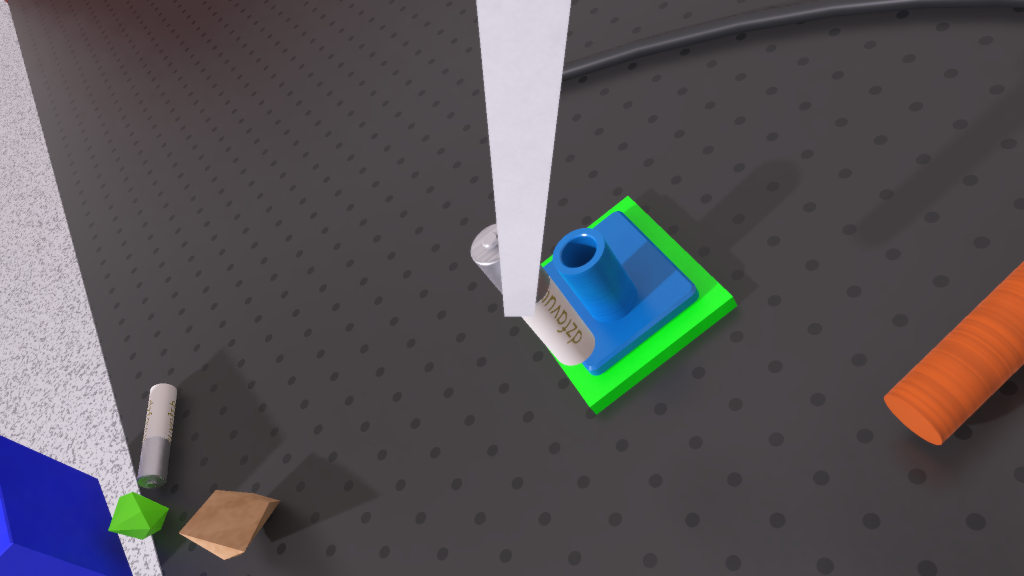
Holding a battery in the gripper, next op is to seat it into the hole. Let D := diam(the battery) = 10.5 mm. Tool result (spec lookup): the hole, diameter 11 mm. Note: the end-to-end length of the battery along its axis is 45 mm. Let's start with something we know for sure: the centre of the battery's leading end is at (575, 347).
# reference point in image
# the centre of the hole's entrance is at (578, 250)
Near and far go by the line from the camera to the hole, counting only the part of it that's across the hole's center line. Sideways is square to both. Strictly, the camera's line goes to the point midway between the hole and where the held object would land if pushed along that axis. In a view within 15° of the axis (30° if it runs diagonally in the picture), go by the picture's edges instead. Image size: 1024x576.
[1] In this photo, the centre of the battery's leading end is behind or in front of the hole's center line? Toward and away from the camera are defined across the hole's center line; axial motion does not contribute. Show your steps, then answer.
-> Tip at (575, 347), hole at (578, 250)
Gap along the axis ≈ 12.5 mm
Pushed straight in, it lands at (595, 370)
Its miss has a component of 106.0 px toward the viewer
Scale that way ≈ 2.83 px/mm
Offset = 106.0 / 2.83 = 37.5 mm
Answer: In front
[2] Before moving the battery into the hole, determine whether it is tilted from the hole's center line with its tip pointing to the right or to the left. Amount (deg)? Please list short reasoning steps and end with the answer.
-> Tip at (575, 347)
30 mm back along its center line: (522, 279)
If it were straight, that would be at (520, 280)
The difference has a component of 1.8 px to the right
At about 4.61 px/mm, that's 1.8 / 4.61 = 0.4 mm
Its rear end leans asin(0.4 / 30) = 1° that way, so its tip points to the left
Answer: Left, 1 degree
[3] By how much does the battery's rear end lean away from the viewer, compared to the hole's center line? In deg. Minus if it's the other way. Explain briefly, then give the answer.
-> Tip at (575, 347)
30 mm back along its center line: (522, 279)
If it were straight, that would be at (520, 280)
The difference has a component of 0.7 px toward the viewer
At about 3.28 px/mm, that's 0.7 / 3.28 = 0.2 mm
Its rear end leans asin(0.2 / 30) = 0° that way
Answer: 0
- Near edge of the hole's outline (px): (587, 261)
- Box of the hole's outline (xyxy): [560, 235, 595, 266]
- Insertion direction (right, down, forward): [0.46, 0.53, 0.71]
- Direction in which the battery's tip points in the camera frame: [0.44, 0.54, 0.72]
